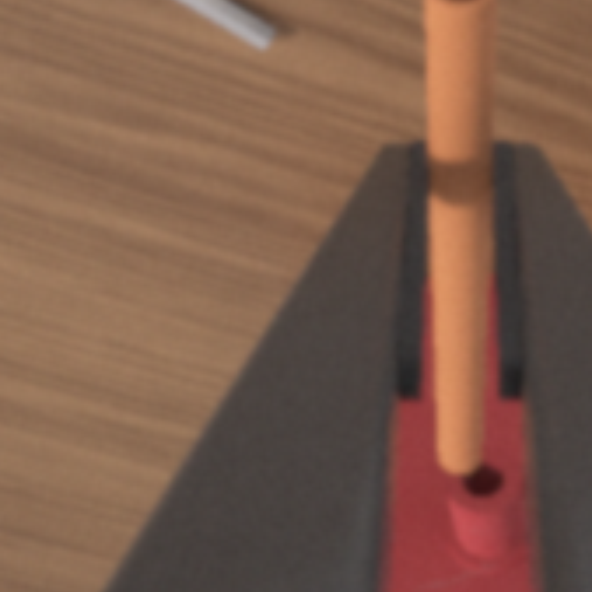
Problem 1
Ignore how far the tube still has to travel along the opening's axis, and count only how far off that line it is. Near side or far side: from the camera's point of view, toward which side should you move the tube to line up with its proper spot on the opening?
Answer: Near side
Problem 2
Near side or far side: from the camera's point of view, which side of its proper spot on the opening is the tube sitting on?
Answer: Far side
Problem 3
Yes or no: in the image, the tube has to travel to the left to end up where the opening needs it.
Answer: No
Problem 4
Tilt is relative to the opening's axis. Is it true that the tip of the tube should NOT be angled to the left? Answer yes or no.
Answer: yes
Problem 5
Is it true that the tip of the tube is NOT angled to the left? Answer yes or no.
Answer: no
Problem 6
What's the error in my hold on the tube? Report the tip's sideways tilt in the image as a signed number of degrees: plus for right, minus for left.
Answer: -5°
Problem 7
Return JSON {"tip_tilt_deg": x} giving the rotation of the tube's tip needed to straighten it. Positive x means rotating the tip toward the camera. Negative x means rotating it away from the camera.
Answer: {"tip_tilt_deg": 4}
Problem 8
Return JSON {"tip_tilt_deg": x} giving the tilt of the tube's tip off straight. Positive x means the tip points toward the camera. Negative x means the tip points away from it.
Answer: {"tip_tilt_deg": -4}
